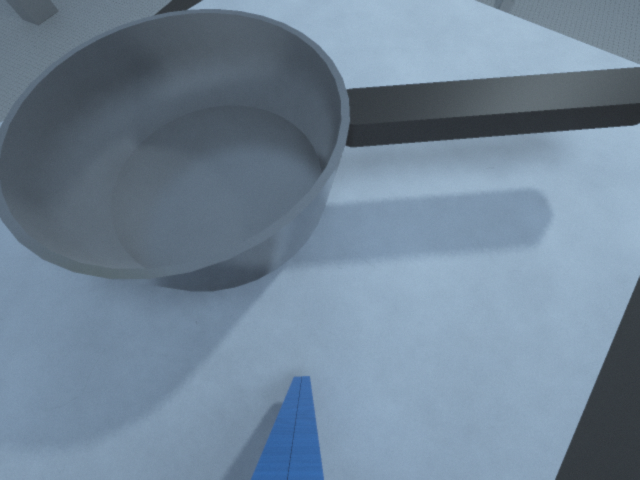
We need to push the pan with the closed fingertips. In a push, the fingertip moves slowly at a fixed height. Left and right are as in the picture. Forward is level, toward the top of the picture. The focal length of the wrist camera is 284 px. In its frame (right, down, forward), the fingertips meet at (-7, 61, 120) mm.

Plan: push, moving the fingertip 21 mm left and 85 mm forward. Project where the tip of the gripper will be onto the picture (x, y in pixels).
(267, 208)

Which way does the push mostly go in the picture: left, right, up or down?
up

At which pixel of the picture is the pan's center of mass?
(226, 162)

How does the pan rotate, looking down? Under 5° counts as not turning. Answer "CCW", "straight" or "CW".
CCW

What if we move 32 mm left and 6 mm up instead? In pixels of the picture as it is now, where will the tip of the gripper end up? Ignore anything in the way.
(222, 385)

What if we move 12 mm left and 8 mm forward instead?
(274, 364)

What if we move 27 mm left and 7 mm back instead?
(237, 403)
